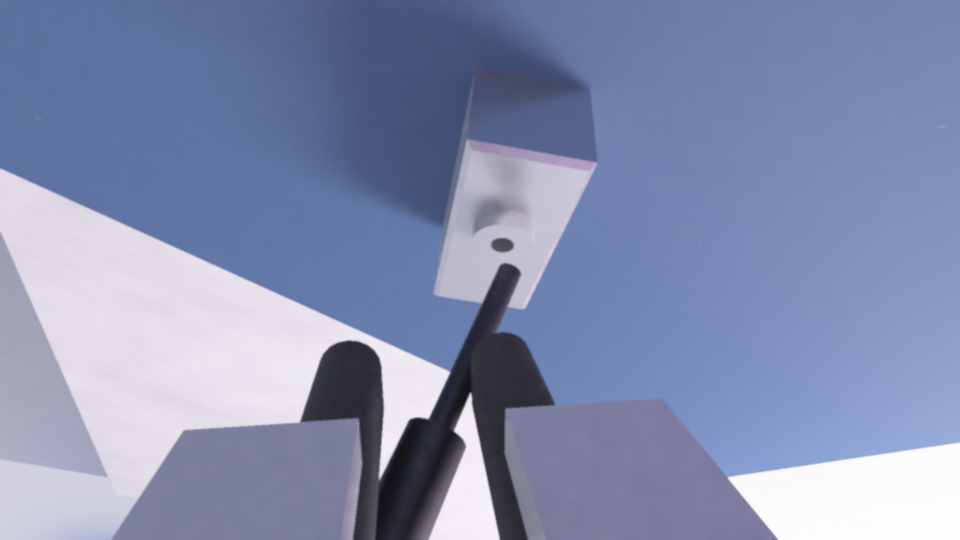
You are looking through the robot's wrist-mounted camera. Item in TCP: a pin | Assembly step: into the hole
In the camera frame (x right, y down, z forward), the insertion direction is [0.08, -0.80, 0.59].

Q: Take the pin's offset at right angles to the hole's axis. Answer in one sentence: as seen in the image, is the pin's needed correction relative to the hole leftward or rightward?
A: Its needed correction is leftward.
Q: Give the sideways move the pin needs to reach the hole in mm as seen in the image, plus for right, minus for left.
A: -2.1 mm
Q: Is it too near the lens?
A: Yes
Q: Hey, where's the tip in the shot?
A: [509, 271]
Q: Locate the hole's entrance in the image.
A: [502, 245]
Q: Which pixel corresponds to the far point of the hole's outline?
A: [502, 252]
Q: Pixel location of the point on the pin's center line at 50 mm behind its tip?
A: [418, 474]
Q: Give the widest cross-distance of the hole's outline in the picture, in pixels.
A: 24 px
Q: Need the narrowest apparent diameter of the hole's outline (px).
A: 15 px
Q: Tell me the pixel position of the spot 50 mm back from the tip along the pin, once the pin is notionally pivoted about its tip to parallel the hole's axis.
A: [501, 496]
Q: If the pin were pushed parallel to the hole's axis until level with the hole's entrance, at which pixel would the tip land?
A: [511, 241]
